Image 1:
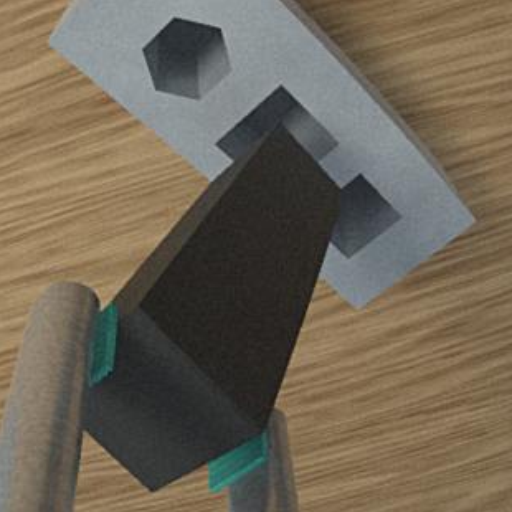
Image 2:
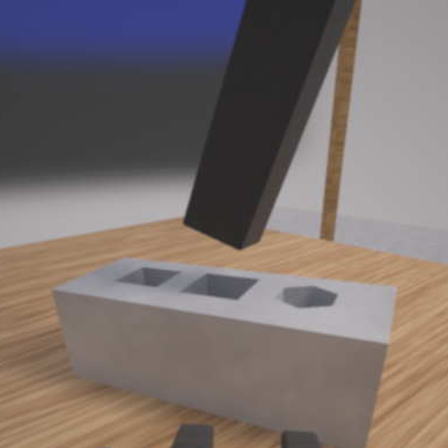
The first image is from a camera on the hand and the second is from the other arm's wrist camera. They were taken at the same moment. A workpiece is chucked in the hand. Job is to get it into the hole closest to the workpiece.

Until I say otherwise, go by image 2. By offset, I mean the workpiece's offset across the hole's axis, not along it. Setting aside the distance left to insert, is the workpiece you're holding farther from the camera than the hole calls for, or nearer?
Farther
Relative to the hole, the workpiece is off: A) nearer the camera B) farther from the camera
B
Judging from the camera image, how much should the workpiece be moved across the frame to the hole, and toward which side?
1.9 mm toward the left
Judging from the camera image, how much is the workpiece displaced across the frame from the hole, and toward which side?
1.9 mm toward the right
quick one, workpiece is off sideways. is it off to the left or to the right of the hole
to the right
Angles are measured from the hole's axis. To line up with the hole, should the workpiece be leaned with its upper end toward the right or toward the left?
Its upper end should be leaned toward the left.
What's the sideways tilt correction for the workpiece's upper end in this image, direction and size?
Left, 21°
